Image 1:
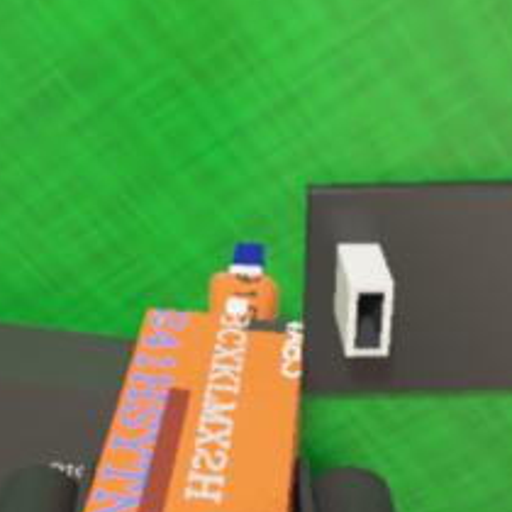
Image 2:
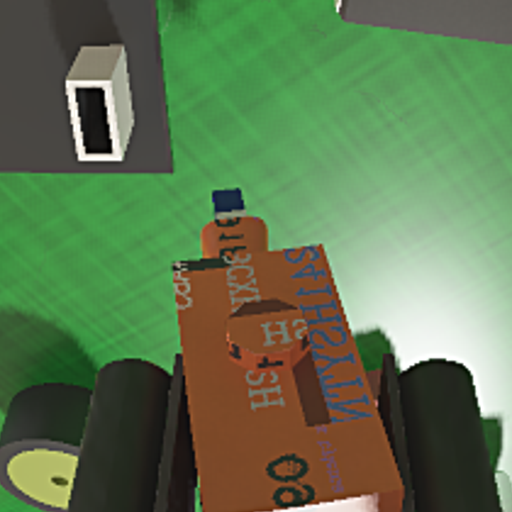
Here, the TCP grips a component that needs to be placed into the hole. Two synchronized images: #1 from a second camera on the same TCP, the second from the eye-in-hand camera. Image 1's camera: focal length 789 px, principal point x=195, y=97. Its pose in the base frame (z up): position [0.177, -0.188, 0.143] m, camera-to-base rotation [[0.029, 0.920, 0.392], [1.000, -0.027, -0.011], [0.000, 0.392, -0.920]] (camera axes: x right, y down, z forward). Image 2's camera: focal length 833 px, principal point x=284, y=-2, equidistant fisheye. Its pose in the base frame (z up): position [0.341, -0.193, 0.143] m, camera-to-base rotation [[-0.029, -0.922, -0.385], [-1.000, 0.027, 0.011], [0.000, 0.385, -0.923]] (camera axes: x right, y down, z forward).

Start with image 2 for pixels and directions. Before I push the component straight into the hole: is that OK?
Not yet. Tilt the component's rear end 9.0 deg to the left and 4.4 deg further from the camera, pivoting on its leading end. Move the component 25 mm to the left and 9 mm nearer to the camera. Then push it straight in.

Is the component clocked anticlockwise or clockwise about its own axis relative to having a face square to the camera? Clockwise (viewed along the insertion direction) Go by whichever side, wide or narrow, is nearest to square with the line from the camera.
clockwise

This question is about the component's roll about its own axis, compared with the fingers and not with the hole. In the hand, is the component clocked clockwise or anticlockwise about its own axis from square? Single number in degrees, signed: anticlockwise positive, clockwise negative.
1.7
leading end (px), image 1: x=251, y=270
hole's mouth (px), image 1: x=369, y=320
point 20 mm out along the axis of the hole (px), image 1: x=394, y=403
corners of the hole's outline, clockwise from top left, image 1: x=357, y=291, x=385, y=290, x=380, y=349, x=353, y=349
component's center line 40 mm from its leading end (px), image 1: x=216, y=471
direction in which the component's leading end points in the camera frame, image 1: [0.17, -0.42, 0.89]
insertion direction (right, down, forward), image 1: [0.00, -0.39, 0.92]
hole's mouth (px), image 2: x=94, y=121
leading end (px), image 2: x=227, y=216
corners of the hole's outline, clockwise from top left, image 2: x=73, y=87, x=103, y=86, x=113, y=154, x=85, y=154
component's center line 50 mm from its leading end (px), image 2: x=276, y=451
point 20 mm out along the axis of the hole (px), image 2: x=67, y=191
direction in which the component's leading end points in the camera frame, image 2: [-0.17, -0.35, 0.92]
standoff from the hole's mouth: 5 mm
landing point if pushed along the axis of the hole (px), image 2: x=229, y=197
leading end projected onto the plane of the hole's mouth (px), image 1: x=249, y=251

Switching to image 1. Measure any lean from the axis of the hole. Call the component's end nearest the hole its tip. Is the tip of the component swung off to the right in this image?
Yes.

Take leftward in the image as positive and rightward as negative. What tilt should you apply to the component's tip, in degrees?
10.0°
